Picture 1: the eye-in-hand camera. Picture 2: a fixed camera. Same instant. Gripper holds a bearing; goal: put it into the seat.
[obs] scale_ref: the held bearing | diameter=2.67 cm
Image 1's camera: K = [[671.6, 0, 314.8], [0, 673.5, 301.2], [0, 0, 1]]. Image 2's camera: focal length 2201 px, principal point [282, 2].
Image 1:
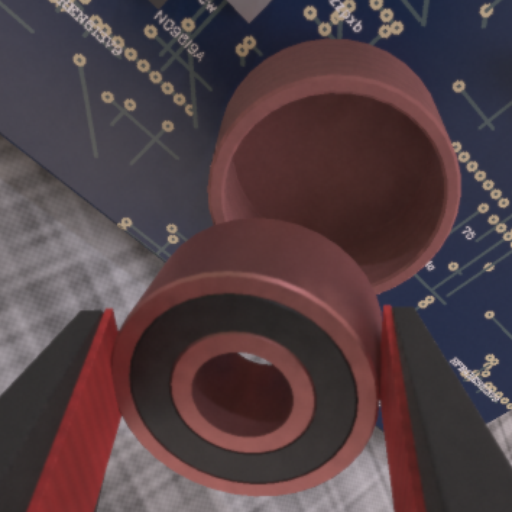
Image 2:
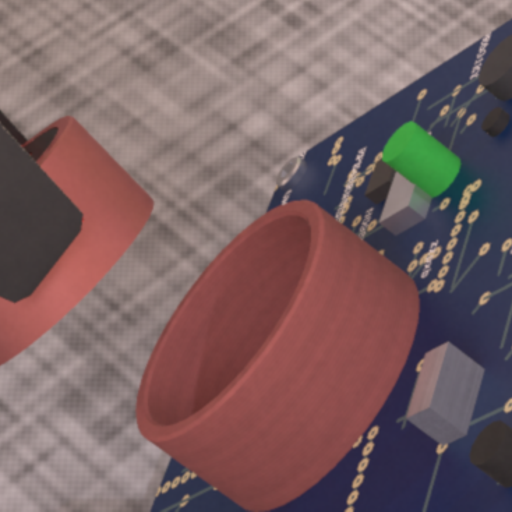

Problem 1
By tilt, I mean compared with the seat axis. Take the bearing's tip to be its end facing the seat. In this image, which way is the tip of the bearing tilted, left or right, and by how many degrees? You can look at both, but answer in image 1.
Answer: Right, 7 degrees
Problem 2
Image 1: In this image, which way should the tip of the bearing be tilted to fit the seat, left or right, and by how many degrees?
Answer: Left, 7 degrees
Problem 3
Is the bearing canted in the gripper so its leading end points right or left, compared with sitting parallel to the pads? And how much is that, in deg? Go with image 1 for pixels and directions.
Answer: right, 7°
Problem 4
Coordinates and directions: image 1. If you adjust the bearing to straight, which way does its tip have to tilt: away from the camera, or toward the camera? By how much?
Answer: Toward the camera, 8 degrees
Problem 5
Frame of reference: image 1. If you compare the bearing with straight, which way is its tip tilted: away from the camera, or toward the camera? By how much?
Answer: Away from the camera, 8 degrees
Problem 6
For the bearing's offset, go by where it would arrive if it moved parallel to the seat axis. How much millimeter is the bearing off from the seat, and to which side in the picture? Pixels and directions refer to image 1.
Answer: 8.1 mm to the left
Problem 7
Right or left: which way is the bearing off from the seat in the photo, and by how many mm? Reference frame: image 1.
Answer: Left, 8.1 mm
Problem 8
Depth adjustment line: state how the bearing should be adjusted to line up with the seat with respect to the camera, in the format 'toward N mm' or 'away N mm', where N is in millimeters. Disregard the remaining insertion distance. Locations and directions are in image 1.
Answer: toward 8.4 mm
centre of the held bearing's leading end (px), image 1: [265, 327]
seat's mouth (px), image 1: [334, 202]
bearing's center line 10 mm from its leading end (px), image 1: [248, 377]
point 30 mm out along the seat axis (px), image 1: [346, 366]
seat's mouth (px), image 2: [225, 316]
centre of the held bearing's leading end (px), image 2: [66, 283]
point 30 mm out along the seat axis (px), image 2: [10, 157]
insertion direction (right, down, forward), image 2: [0.75, 0.60, 0.28]
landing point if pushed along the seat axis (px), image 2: [164, 354]
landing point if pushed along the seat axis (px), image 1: [270, 259]
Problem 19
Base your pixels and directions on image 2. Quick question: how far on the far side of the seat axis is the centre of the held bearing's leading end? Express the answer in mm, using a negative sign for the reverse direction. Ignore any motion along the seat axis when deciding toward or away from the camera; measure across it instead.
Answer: 9.1
